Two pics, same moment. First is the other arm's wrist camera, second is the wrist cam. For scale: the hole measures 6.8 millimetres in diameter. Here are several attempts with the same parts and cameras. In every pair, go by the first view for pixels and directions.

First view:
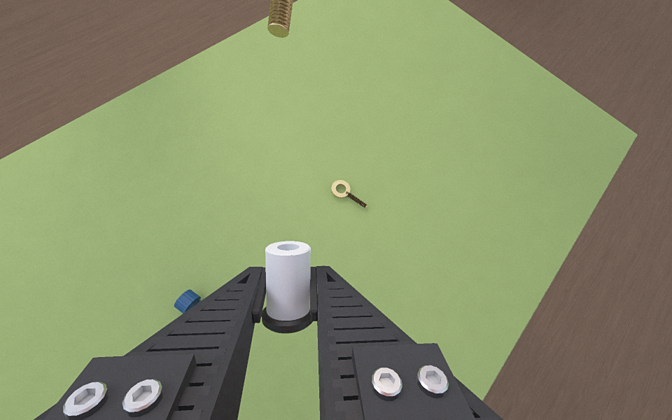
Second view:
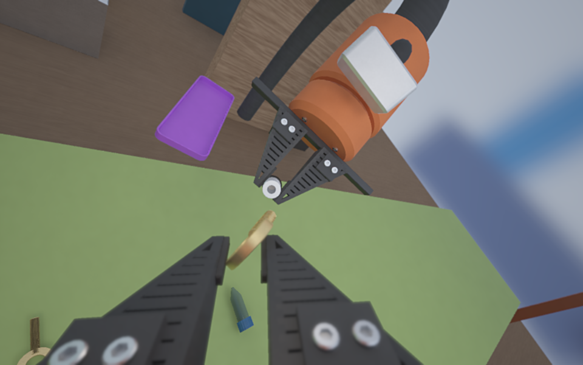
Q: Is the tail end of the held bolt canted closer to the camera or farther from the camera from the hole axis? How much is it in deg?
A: Farther, 8°
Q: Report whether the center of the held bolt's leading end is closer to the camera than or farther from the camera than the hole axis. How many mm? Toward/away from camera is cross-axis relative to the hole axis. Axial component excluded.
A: Farther, 2.2 mm
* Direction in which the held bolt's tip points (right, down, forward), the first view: [-0.13, 0.99, 0.01]

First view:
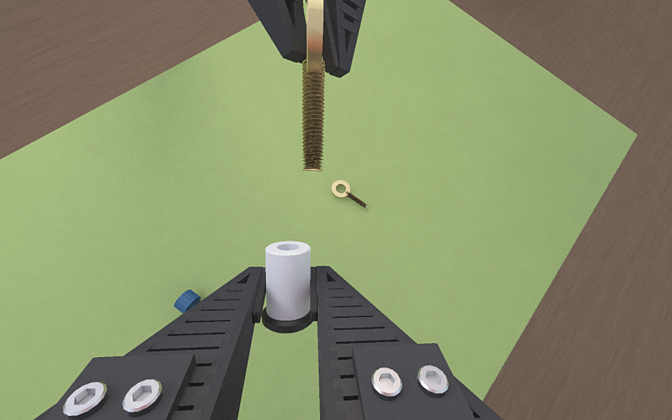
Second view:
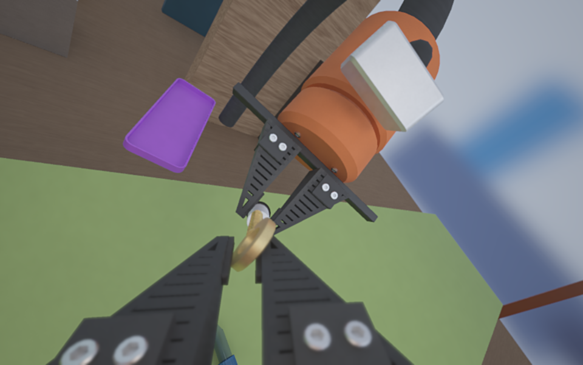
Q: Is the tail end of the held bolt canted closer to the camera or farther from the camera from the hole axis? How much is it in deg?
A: Farther, 3°
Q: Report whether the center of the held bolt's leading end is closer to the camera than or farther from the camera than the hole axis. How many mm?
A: Closer, 7.5 mm
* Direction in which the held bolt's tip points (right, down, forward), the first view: [-0.02, 0.99, 0.12]

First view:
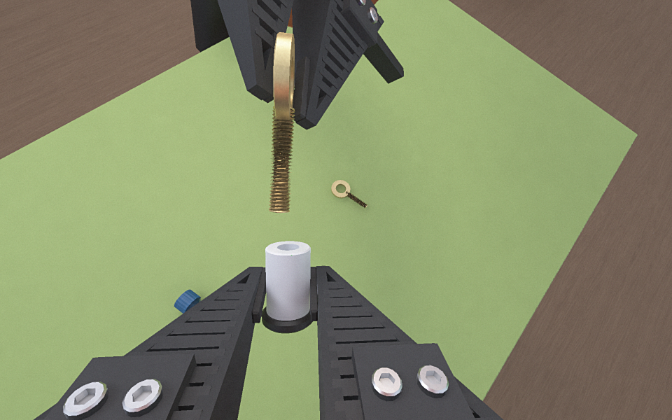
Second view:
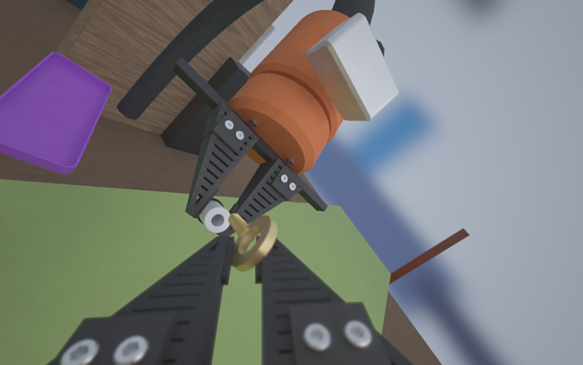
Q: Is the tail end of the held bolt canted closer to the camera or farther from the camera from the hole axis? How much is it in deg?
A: Farther, 2°
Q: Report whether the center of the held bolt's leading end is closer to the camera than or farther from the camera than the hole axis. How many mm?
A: Closer, 5.6 mm
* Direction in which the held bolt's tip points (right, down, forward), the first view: [-0.07, 0.99, 0.13]

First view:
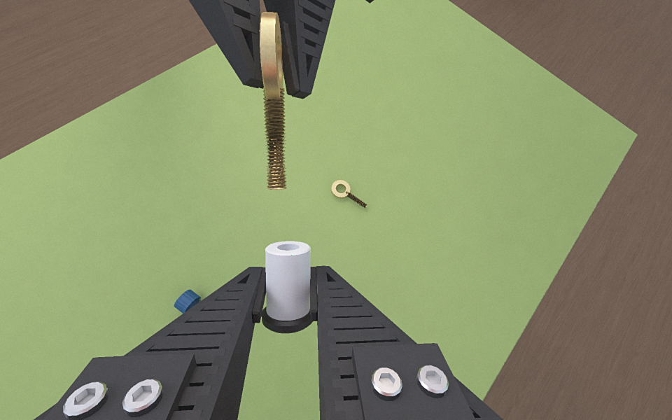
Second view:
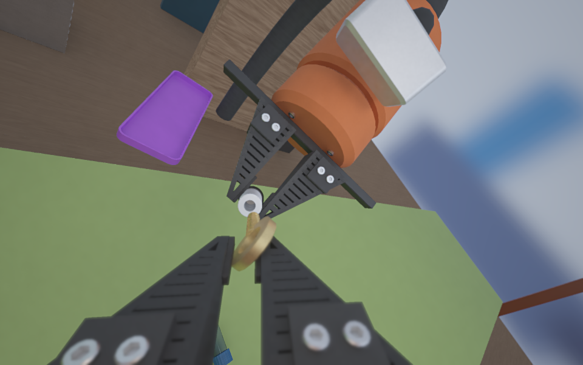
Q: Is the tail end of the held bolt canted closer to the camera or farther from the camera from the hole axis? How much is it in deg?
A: Closer, 1°
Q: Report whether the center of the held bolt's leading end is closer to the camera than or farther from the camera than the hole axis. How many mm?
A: Closer, 0.1 mm
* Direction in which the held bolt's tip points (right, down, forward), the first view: [-0.01, 0.98, 0.19]
